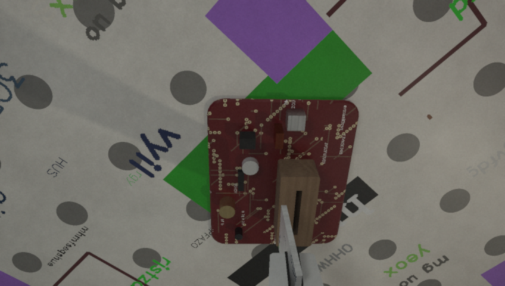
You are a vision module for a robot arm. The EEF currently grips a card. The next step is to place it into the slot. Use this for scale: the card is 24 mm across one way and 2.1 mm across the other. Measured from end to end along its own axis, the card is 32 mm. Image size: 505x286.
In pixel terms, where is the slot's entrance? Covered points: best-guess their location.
(296, 213)
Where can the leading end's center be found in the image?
(282, 226)
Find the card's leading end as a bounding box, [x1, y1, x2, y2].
[278, 204, 286, 246]
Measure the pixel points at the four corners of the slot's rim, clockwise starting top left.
(296, 190), (302, 190), (297, 235), (291, 235)
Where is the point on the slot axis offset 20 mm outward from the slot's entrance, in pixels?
(303, 247)
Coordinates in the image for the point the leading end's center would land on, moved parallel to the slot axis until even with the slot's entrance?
(279, 210)
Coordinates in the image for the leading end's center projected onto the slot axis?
(300, 230)
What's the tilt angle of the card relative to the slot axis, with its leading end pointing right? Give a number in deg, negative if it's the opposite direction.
-2
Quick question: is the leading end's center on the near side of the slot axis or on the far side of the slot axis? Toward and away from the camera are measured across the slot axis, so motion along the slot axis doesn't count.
Near side
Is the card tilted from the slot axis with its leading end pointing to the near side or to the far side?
Near side
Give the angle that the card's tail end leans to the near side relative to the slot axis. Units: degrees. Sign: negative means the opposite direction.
-6
